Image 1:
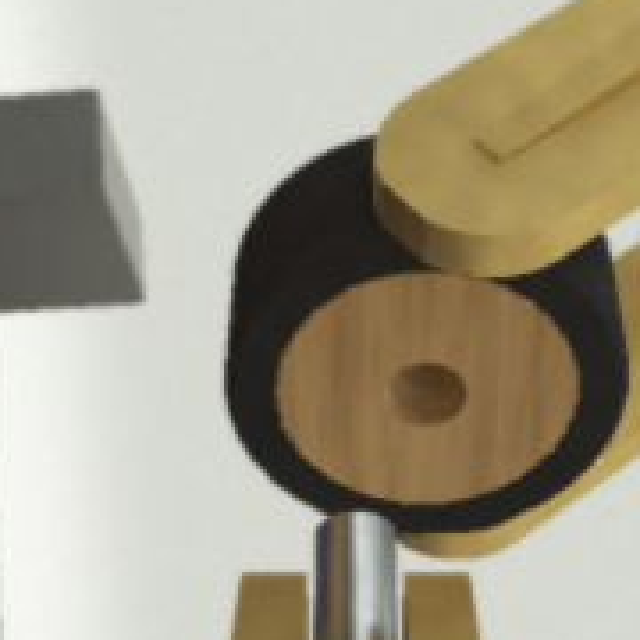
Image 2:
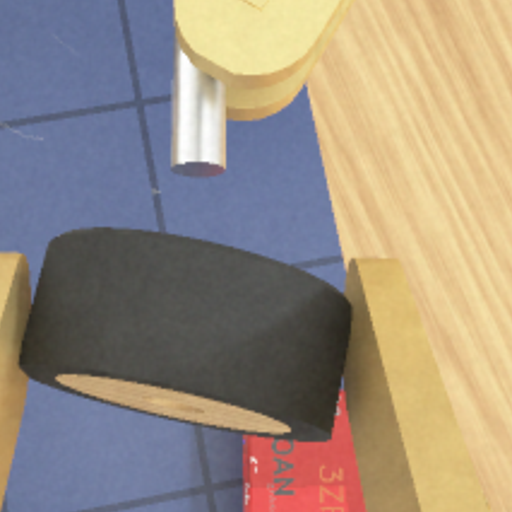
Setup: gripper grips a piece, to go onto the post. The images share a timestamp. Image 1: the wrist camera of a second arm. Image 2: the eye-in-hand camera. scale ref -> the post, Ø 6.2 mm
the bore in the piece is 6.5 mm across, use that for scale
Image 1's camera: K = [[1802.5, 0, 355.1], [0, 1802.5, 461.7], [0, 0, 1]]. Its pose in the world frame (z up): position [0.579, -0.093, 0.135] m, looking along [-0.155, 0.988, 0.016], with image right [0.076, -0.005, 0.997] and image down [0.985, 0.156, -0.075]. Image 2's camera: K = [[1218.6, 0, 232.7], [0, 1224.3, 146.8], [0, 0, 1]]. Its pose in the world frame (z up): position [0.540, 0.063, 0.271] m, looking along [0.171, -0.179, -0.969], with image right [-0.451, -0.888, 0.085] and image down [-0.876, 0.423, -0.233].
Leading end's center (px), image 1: (426, 395)
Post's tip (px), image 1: (355, 534)
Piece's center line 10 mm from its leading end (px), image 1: (423, 319)
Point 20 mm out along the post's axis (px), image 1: (355, 334)
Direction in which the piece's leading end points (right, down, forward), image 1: [-0.01, 0.67, -0.74]
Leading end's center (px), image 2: (201, 275)
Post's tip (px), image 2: (198, 169)
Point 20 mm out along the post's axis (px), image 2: (195, 348)
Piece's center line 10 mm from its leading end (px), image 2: (181, 369)
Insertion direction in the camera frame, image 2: [0.01, -0.95, 0.30]
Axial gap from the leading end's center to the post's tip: 13.2 mm
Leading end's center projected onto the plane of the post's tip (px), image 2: (203, 154)
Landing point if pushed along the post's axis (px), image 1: (430, 531)

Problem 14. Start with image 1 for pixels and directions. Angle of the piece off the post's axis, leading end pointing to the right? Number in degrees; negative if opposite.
0

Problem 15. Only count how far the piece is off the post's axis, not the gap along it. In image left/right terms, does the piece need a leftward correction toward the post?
Yes

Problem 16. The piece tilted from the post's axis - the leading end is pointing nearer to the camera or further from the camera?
Nearer

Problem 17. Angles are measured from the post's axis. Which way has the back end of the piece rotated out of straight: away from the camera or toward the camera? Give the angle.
Away from the camera, 12°

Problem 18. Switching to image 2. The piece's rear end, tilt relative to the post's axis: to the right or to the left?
Left

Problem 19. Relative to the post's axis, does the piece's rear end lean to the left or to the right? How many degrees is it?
Left, 12 degrees

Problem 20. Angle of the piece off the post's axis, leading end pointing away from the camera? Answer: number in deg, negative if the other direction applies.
1
